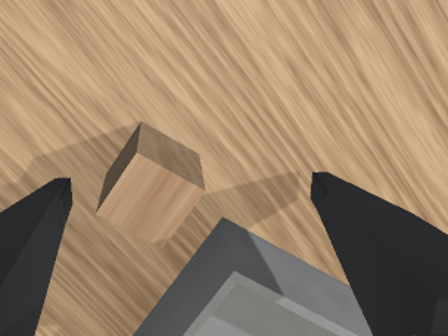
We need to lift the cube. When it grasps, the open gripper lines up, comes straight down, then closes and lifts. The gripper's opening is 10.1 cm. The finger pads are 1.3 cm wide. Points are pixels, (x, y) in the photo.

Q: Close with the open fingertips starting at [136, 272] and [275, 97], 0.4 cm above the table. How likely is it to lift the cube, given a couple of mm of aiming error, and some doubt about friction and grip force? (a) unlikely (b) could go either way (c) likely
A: b
